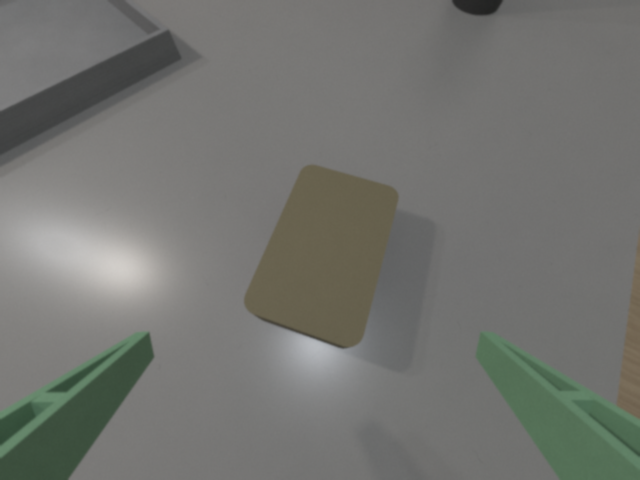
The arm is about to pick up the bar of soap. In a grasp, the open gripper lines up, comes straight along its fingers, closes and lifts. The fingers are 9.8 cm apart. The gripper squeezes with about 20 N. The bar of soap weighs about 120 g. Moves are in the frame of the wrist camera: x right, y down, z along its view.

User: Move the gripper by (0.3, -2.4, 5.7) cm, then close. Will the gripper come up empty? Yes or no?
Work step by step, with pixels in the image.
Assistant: Open fingertips: (226, 253) and (418, 254)
Their height above the table: 2.9 cm
Way in: clear.
The fingers overlap it by 0.1 cm from their tips.
They meet a corner or a slope.
That's too steep for friction to hold.
Answer: Yes

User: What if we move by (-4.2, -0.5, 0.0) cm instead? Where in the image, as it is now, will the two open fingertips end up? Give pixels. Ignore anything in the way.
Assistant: (11, 328) and (339, 328)

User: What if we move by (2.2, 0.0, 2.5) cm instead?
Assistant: (248, 319) and (496, 319)

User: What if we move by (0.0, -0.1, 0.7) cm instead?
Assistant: (164, 332) and (466, 332)

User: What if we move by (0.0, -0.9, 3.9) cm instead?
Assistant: (207, 291) and (426, 291)
